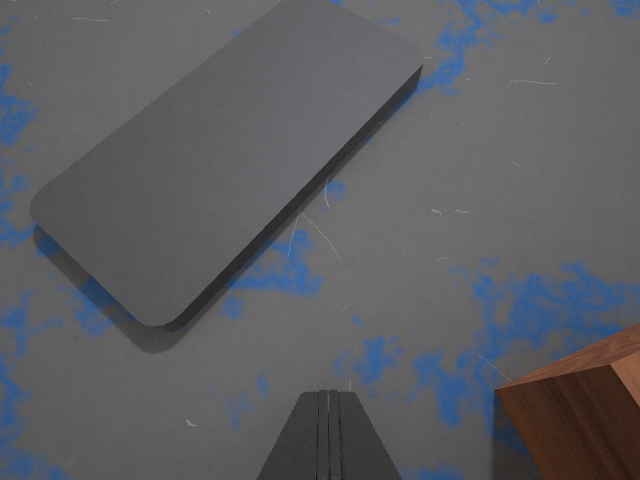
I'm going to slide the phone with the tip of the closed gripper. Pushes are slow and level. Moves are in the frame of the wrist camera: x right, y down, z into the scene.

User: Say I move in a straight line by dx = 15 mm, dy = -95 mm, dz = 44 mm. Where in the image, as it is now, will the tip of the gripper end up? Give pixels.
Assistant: (366, 100)

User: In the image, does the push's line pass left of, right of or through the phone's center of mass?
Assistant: Right of it

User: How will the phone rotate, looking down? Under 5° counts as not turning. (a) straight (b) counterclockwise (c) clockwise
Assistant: b
